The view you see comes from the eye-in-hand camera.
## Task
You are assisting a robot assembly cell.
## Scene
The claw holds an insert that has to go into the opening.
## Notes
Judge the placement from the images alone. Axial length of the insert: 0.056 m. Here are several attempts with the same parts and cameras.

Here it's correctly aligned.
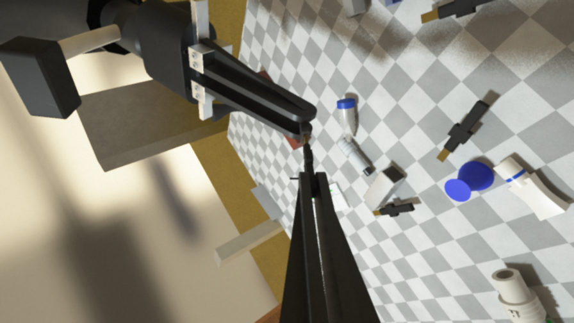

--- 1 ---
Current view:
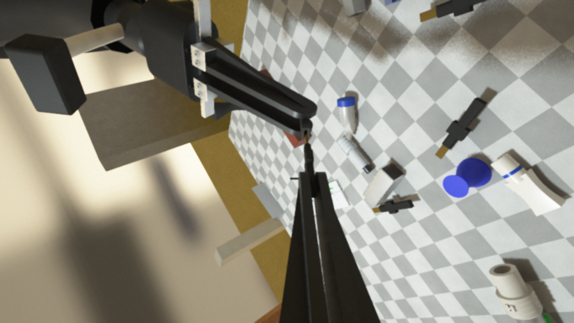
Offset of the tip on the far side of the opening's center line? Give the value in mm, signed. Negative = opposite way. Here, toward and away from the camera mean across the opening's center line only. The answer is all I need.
0.1
